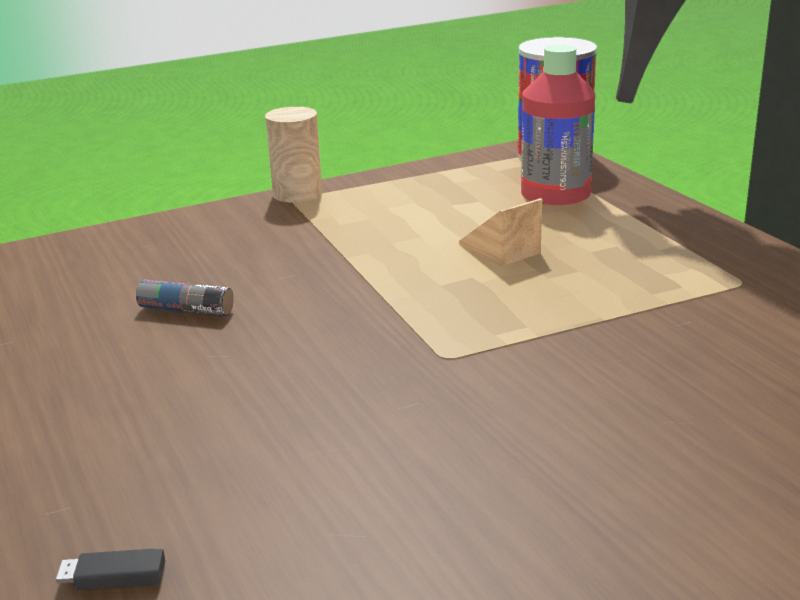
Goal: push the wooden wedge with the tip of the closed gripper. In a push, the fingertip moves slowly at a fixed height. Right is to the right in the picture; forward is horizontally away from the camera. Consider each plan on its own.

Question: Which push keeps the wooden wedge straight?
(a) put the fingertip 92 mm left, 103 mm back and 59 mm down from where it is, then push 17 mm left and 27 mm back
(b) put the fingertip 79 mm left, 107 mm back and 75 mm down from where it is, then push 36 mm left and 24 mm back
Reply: (a)

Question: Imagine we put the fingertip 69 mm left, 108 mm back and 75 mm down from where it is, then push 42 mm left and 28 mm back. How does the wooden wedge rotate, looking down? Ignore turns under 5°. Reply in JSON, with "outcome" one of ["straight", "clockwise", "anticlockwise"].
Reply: {"outcome": "straight"}

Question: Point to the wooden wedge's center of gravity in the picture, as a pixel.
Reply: (505, 233)

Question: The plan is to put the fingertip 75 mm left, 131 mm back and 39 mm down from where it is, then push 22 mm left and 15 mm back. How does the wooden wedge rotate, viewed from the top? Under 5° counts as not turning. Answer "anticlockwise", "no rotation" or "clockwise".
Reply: clockwise

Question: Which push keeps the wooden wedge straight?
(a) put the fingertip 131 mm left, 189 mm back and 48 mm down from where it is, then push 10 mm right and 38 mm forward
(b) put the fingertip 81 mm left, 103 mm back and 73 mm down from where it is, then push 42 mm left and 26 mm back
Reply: (a)

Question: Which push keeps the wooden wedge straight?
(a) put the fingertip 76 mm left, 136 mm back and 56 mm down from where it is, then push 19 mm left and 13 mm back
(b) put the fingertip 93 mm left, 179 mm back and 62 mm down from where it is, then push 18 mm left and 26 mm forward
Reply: (b)
